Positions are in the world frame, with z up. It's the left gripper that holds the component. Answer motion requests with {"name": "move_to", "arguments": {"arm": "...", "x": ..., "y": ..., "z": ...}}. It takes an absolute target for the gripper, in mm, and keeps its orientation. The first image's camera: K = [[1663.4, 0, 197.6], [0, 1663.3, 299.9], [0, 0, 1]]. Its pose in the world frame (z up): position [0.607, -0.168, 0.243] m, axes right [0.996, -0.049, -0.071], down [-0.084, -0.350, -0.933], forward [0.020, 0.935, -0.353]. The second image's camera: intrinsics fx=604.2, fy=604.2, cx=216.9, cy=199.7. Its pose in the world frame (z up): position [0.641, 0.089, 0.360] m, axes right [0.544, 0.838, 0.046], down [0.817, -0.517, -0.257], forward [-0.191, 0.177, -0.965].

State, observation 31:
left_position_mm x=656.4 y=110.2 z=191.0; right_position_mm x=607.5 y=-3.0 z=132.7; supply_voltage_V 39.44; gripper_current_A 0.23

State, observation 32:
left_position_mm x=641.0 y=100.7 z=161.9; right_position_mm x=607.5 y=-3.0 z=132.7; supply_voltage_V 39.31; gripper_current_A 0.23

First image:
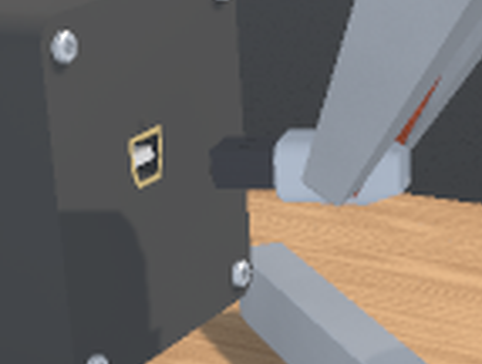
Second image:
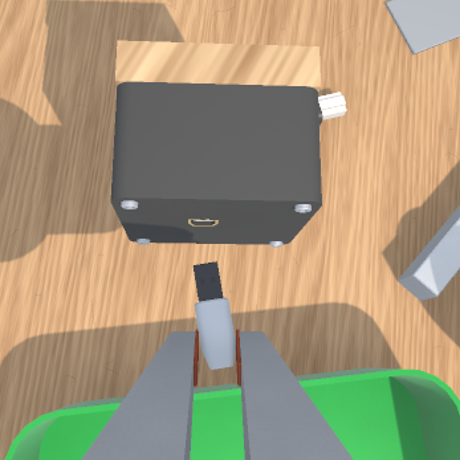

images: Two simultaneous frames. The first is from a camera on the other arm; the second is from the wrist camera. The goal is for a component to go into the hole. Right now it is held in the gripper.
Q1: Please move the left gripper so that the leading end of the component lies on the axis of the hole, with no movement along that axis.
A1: {"name": "move_to", "arguments": {"arm": "left", "x": 640.5, "y": 99.9, "z": 161.8}}
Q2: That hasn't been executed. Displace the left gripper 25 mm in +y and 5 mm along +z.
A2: {"name": "move_to", "arguments": {"arm": "left", "x": 641.0, "y": 125.7, "z": 166.9}}
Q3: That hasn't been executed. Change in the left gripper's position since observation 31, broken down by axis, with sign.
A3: x=-15.4 y=-9.5 z=-29.1
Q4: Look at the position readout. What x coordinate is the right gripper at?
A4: 607.5
